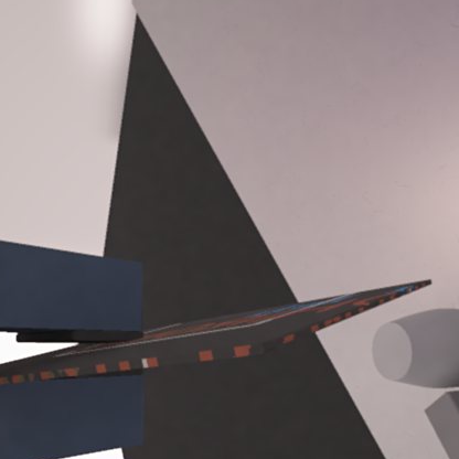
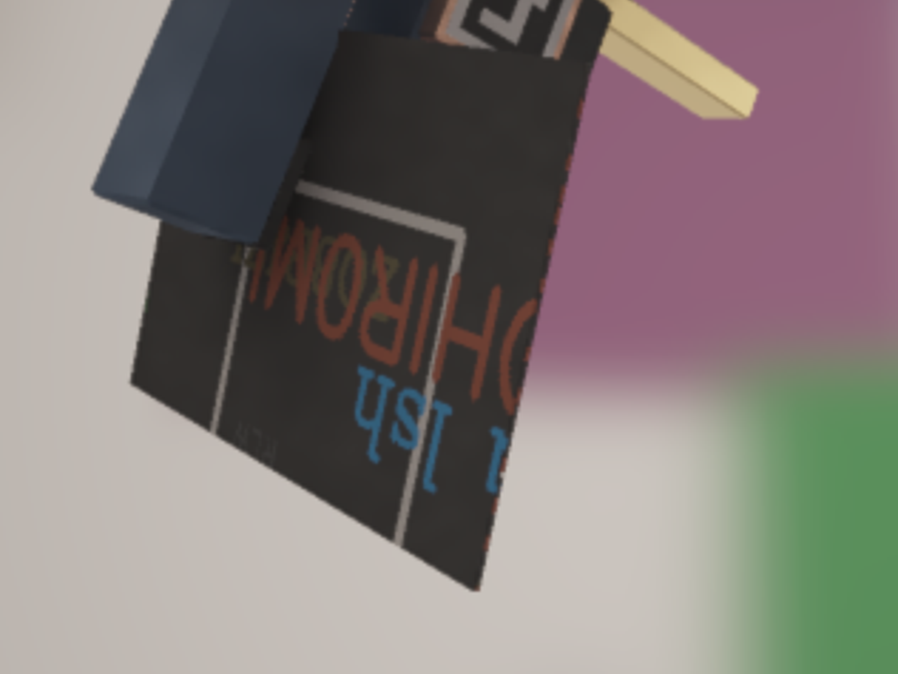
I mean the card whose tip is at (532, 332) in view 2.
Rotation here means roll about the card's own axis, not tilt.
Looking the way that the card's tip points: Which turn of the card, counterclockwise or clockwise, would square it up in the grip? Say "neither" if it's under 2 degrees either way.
counterclockwise
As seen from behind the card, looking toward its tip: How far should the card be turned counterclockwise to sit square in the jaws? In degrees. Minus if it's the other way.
12
